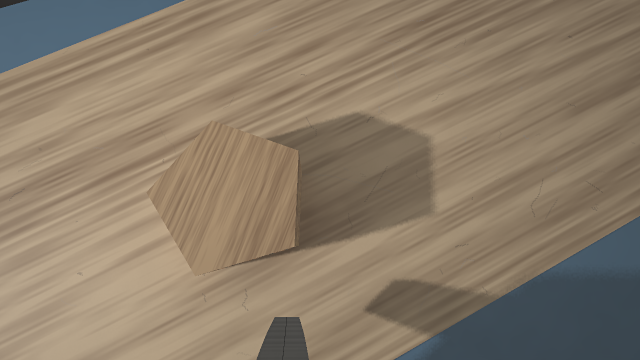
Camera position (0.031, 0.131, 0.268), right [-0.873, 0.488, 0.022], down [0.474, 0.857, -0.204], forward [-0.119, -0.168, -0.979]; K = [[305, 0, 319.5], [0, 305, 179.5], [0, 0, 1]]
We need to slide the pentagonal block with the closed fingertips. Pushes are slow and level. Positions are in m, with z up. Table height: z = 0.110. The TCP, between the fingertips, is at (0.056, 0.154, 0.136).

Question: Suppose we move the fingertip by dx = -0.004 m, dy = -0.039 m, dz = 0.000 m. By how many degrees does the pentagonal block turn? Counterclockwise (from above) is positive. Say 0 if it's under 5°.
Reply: 0

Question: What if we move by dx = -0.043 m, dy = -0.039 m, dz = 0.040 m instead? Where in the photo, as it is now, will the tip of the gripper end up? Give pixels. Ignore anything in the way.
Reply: (340, 172)
